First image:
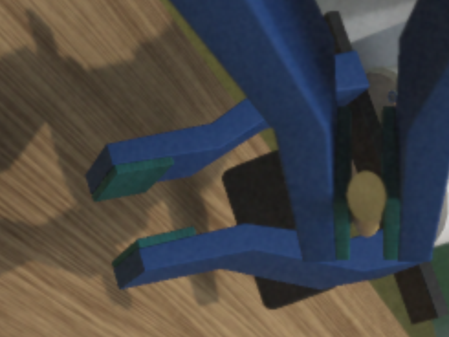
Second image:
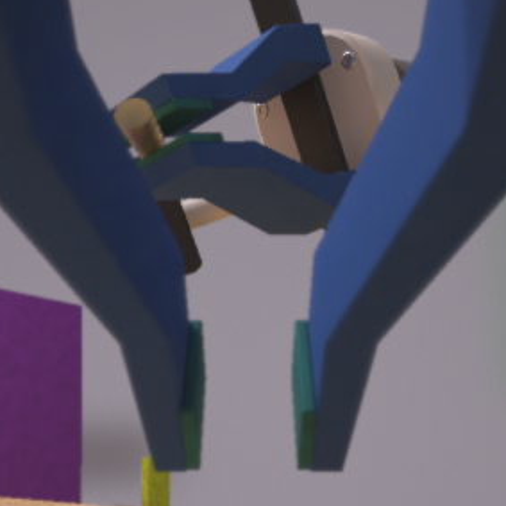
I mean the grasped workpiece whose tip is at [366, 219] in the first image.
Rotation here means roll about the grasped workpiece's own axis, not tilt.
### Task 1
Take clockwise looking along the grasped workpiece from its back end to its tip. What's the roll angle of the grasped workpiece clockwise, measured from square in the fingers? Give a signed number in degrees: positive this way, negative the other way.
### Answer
-3.2

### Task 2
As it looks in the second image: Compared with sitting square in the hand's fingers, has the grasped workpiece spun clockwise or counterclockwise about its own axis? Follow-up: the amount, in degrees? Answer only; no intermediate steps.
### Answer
Clockwise, 3.2 degrees

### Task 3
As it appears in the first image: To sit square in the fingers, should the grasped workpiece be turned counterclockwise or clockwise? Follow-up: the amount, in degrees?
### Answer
Clockwise, 3.2 degrees
